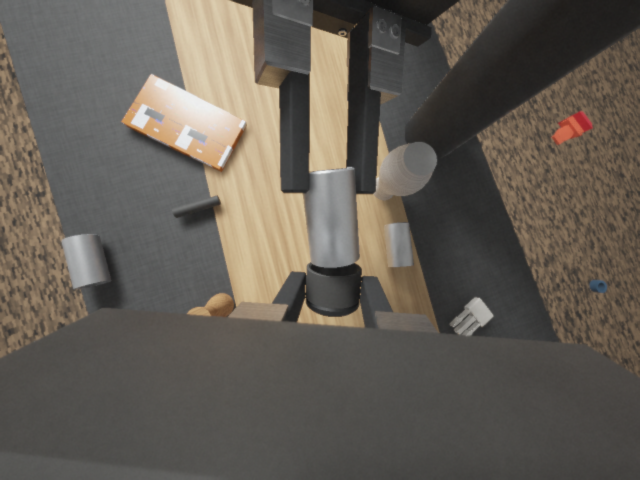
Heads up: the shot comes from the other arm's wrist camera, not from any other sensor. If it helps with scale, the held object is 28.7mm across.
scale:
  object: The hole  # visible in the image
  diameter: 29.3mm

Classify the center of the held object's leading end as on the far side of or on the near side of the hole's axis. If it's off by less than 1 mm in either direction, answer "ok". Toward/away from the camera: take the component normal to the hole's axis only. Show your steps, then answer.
Tip at (334,257), hole at (334,266)
Gap along the axis ≈ 7.9 mm
Pushed straight in, it lands at (334,270)
Its miss has a component of 3.9 px to the near side
Scale that way ≈ 0.56 px/mm
Offset = 3.9 / 0.56 = 7.0 mm
So: Near side
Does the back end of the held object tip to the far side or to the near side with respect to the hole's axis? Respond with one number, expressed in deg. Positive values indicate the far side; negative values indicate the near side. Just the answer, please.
-4
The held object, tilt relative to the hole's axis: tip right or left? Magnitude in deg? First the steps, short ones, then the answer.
Tip at (334,257)
30 mm back along its center line: (330,206)
If it were straight, that would be at (337,205)
The difference has a component of 7.3 px left
At about 1.82 px/mm, that's 7.3 / 1.82 = 4.0 mm
Its back end leans asin(4.0 / 30) = 8° that way, so its tip points right
So: Right, 8°
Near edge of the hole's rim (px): (333,275)
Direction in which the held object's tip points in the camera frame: [0.10, 0.95, 0.28]
